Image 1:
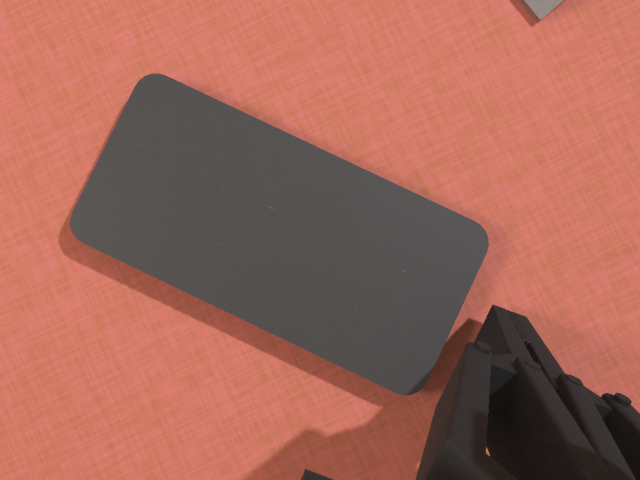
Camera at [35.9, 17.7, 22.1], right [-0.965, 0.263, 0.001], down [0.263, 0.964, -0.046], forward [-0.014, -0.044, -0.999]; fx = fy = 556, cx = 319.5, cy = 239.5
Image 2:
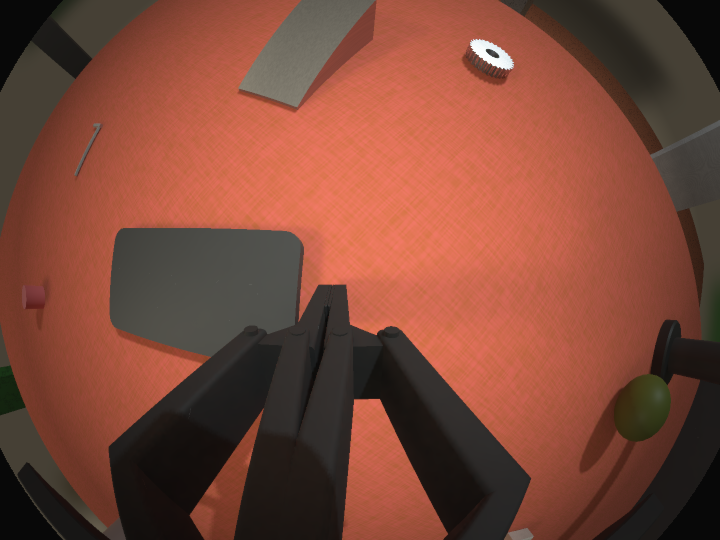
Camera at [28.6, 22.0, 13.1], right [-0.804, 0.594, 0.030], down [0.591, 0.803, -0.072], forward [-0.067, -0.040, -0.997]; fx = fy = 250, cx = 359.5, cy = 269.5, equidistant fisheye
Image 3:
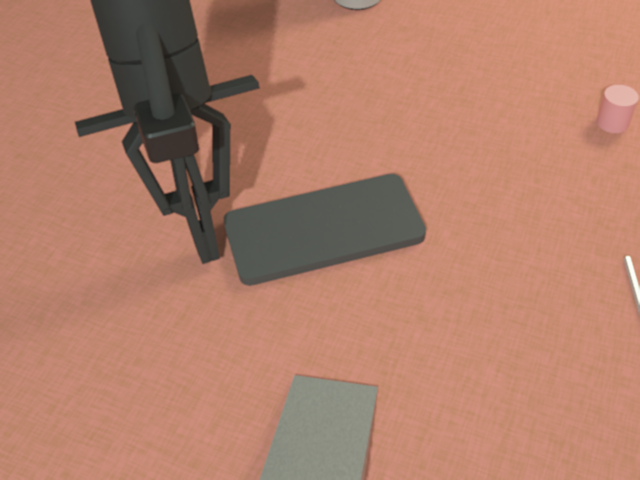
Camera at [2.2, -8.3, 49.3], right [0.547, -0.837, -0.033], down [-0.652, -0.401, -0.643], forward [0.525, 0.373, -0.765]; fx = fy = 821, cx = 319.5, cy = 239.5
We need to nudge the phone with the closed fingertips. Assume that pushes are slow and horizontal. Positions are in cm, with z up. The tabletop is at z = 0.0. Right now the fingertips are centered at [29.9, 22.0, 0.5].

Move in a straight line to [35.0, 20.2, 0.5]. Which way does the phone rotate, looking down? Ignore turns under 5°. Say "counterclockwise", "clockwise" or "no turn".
clockwise
